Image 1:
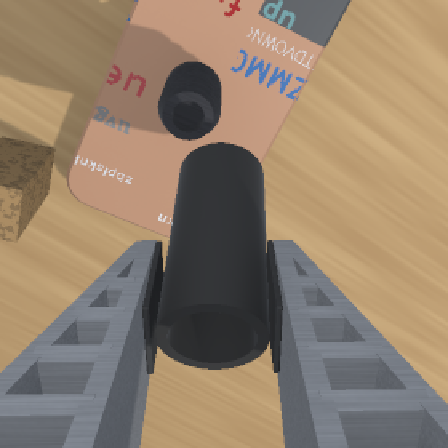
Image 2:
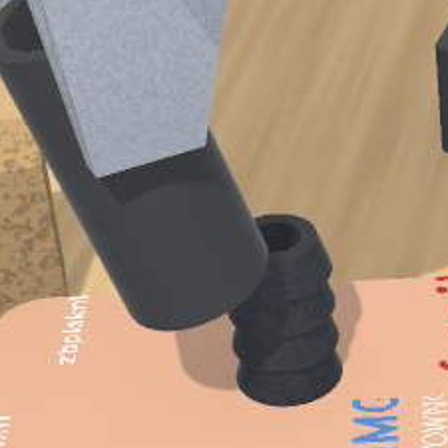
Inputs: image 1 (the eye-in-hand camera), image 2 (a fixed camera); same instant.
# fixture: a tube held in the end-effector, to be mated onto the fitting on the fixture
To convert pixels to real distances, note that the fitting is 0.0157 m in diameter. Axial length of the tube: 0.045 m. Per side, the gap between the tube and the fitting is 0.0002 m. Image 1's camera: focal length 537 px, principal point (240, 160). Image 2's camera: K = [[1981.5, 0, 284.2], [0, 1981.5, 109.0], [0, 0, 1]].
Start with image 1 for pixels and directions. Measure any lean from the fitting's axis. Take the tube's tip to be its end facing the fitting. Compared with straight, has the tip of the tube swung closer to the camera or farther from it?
closer
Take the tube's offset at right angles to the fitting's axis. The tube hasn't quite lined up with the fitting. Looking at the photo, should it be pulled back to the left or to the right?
It should be pulled back to the left.
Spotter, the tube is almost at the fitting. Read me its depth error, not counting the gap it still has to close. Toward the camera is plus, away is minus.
-13 mm
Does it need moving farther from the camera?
No.
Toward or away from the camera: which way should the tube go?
Toward the camera
